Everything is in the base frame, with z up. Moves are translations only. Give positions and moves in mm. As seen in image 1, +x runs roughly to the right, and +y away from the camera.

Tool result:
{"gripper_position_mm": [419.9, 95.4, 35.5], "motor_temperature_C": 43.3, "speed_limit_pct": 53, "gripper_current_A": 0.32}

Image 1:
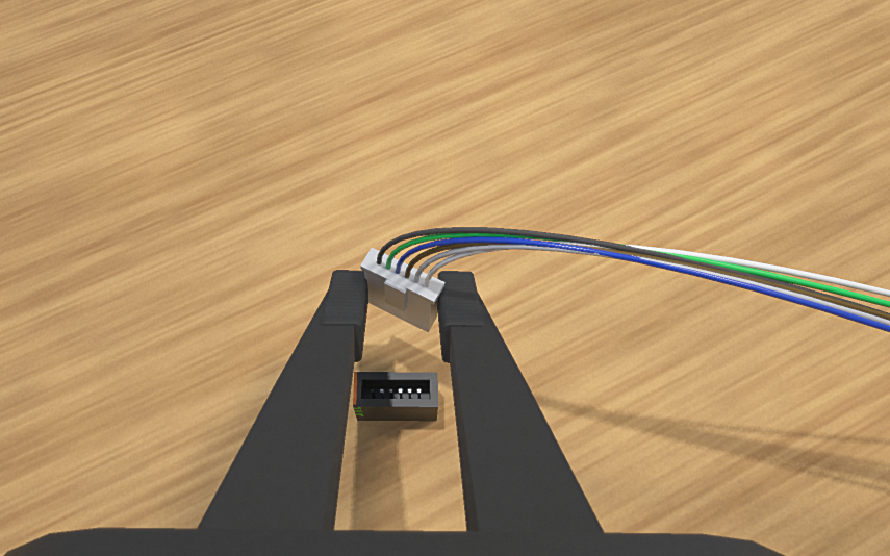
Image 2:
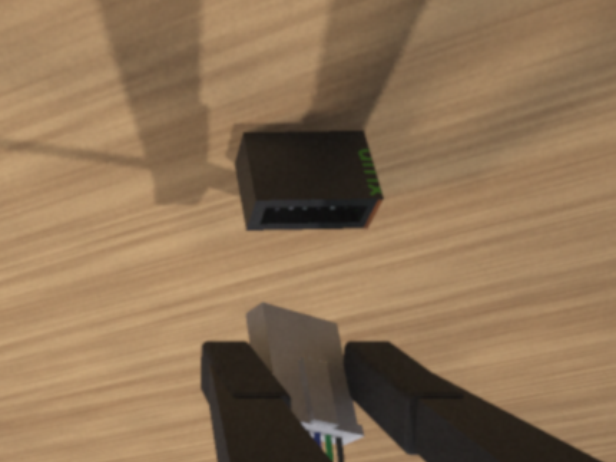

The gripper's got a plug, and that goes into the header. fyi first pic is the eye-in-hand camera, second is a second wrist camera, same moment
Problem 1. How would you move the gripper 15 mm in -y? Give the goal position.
[419.9, 80.4, 35.5]
